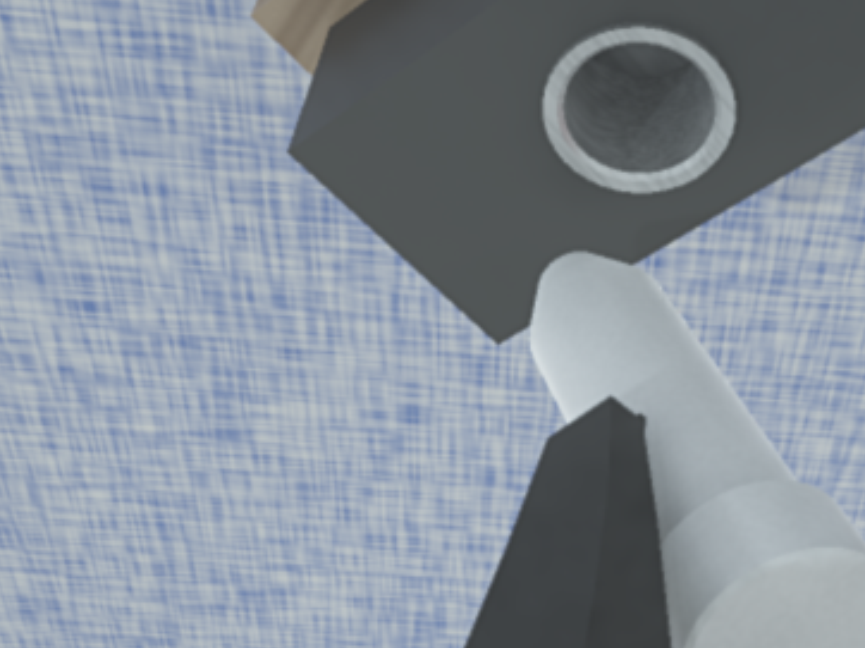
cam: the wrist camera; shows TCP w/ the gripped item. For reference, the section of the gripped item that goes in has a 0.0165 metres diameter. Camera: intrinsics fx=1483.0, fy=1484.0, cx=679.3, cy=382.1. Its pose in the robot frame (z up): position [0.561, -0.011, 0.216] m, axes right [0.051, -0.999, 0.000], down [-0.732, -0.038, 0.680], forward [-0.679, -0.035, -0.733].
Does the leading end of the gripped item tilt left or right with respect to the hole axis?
Left
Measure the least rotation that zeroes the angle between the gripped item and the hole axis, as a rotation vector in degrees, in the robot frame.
[-20, -9, 0]
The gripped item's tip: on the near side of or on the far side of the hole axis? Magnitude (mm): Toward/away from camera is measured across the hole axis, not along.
Far side, 16.5 mm
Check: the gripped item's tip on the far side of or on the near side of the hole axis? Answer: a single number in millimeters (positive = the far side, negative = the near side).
16.5
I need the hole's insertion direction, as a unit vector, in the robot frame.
[0.00, 0.00, -1.00]
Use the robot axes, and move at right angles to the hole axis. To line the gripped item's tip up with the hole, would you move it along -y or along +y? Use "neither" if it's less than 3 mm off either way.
-y
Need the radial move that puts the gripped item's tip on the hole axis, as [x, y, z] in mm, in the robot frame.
[16.3, -6.8, 0.0]
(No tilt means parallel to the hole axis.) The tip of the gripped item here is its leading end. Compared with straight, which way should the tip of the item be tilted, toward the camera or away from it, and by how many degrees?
Toward the camera, 10°
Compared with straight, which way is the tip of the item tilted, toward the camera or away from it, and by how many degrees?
Away from the camera, 10°
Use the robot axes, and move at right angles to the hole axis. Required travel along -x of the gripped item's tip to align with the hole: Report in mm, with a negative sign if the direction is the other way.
-16.3
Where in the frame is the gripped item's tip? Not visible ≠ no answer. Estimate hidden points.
[574, 285]
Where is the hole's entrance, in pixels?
[639, 113]
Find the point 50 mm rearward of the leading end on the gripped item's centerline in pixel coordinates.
[734, 546]
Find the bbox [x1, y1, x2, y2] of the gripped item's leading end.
[538, 252, 610, 318]
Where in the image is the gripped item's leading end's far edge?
[575, 317]
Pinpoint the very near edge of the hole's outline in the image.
[644, 46]
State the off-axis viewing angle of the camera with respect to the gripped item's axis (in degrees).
34 degrees
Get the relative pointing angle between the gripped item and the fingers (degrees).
22 degrees
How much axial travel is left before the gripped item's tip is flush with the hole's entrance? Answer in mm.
12.0 mm
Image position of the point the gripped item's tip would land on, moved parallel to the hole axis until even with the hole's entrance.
[579, 224]
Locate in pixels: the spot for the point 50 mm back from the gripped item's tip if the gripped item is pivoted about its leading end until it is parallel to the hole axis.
[547, 625]
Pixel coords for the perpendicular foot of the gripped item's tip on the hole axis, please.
[637, 173]
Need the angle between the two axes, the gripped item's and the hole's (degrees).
22 degrees
